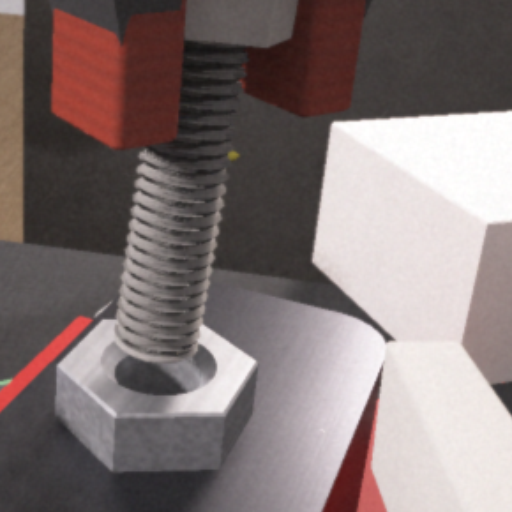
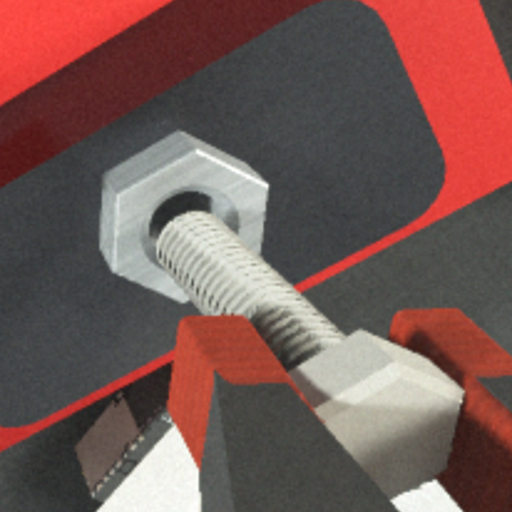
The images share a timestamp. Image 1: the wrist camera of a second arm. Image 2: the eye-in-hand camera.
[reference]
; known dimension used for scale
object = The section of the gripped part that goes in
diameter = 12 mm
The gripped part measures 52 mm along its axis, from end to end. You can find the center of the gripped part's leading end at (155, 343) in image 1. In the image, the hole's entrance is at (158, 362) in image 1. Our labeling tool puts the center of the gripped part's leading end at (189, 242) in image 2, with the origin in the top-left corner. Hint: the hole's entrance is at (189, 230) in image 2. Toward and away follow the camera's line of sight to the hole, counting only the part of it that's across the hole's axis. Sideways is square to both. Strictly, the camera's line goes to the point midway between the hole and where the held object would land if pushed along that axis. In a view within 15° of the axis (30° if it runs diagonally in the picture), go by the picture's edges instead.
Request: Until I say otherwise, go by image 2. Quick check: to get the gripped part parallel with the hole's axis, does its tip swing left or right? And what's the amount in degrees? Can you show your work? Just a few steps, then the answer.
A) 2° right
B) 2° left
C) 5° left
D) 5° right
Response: Tip at (189, 242)
50 mm back along its center line: (377, 436)
If it were straight, that would be at (334, 440)
The difference has a component of 37.4 px right
At about 8.95 px/mm, that's 37.4 / 8.95 = 4.2 mm
Its back end leans asin(4.2 / 50) = 5° that way, so its tip points left
Answer: D
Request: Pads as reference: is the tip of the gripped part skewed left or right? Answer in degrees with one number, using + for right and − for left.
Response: -6
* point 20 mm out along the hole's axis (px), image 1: (168, 233)
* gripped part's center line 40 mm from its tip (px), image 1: (201, 58)
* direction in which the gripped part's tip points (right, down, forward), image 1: [-0.13, 0.93, 0.35]
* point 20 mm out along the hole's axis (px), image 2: (235, 291)
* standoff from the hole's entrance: 3.6 mm
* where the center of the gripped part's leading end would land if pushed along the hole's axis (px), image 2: (182, 232)
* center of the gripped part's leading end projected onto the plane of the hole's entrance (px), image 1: (153, 365)
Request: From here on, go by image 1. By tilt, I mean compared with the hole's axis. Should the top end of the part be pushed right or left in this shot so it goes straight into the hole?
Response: Left.
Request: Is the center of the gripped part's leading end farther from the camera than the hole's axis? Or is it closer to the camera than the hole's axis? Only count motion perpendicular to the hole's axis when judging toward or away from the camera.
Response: closer
